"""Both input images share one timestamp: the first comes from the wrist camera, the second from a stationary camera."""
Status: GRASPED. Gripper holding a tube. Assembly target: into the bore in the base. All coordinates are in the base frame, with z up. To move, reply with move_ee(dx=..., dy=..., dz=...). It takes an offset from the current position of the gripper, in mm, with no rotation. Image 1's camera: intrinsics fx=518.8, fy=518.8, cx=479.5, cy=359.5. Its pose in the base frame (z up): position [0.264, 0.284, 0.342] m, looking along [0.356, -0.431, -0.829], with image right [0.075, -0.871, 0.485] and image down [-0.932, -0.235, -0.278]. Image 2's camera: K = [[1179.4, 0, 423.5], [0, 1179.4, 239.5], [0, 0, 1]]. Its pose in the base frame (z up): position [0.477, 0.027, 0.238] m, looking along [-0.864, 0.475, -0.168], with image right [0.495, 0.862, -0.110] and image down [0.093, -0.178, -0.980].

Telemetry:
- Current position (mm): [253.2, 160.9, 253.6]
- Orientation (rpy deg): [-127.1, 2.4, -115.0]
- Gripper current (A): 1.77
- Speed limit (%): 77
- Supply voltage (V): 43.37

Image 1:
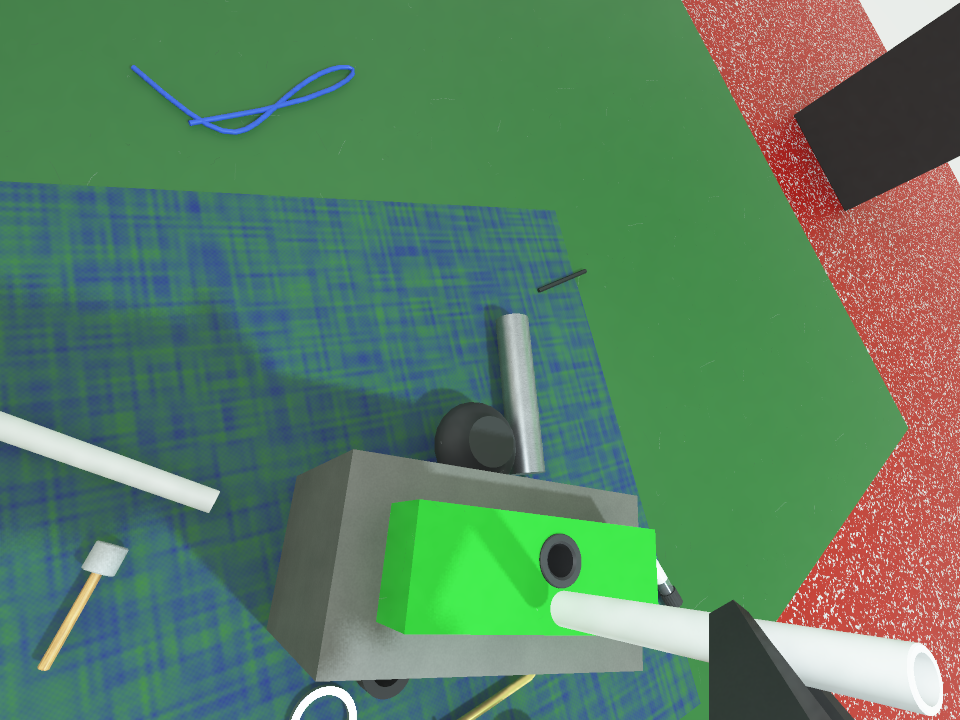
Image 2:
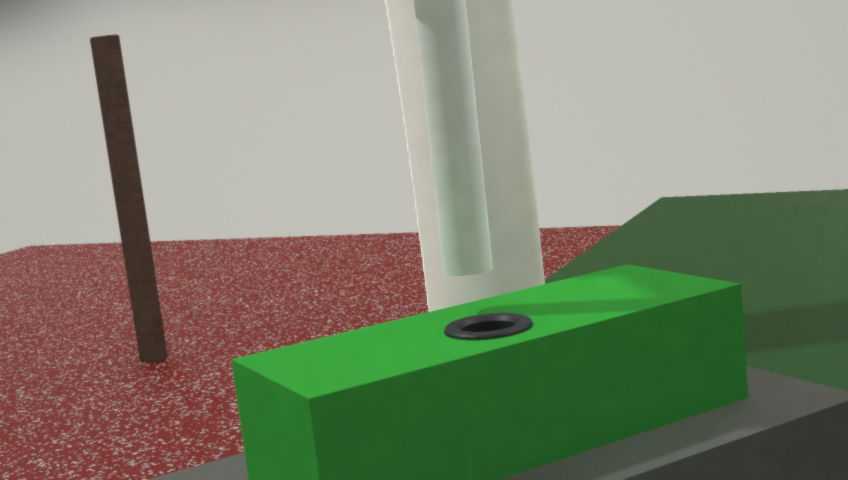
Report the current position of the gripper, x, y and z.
[253.2, 160.9, 253.6]
